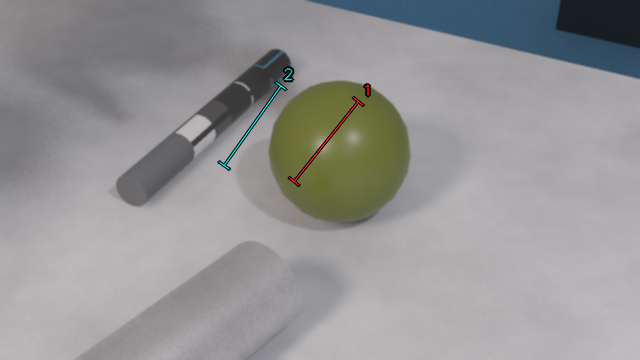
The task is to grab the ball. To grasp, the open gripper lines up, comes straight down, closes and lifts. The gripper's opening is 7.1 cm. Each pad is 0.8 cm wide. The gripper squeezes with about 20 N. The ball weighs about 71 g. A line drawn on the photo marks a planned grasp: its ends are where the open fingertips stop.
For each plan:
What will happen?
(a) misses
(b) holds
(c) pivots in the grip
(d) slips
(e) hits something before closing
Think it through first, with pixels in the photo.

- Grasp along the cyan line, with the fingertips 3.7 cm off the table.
Open fingertips: [224, 165] and [280, 85]
Way in: clear.
Between the pads: nothing. They close 0.6 cm to the side of it.
Answer: a
